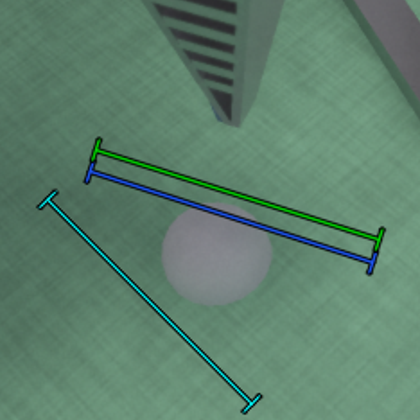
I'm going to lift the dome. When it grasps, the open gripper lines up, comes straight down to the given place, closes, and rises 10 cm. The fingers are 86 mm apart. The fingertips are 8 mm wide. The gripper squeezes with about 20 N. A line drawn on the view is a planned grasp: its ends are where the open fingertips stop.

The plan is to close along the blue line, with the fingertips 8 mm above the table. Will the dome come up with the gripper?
No
